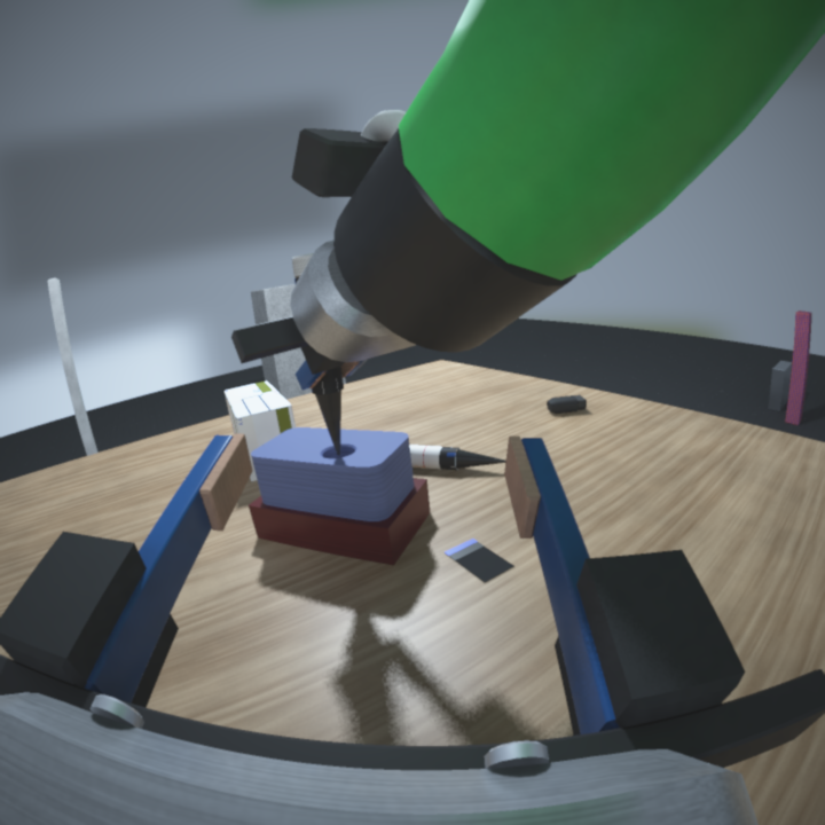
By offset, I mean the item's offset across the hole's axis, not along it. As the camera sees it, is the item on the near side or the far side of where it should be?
the near side

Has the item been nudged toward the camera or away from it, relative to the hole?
Toward it

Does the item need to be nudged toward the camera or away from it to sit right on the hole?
Away from it
